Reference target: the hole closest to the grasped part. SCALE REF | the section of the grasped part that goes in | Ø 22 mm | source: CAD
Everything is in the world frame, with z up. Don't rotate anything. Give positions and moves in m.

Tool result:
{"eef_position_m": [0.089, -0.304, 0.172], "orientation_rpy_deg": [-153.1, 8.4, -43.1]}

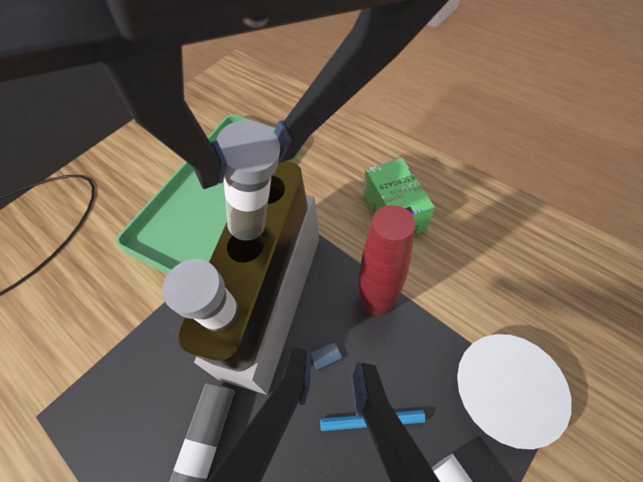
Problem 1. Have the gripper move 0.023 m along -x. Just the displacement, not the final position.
[-0.023, 0.000, 0.000]
